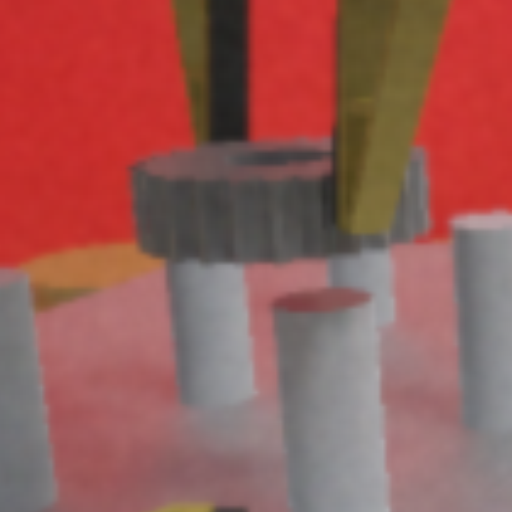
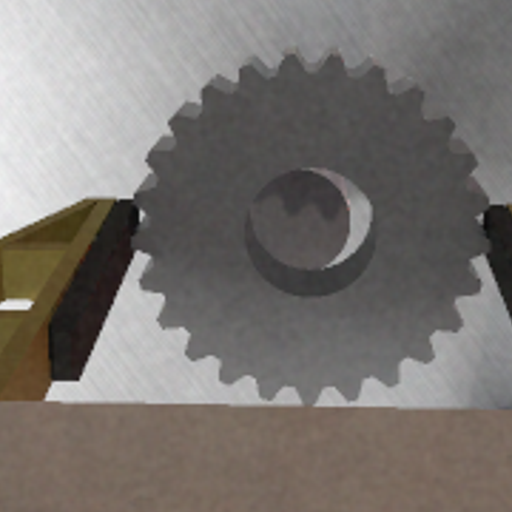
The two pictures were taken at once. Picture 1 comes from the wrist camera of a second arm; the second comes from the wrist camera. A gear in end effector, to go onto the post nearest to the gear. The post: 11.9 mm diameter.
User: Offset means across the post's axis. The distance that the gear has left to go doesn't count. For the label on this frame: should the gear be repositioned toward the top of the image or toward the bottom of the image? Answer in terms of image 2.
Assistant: Bottom
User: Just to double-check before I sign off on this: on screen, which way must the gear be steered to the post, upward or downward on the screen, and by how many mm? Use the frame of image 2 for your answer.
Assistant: Downward, 3 mm
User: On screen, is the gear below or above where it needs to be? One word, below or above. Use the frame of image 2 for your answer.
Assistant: above
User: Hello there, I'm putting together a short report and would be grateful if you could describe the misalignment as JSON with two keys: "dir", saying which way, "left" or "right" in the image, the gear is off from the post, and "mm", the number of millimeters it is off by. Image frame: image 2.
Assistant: {"dir": "right", "mm": 2}
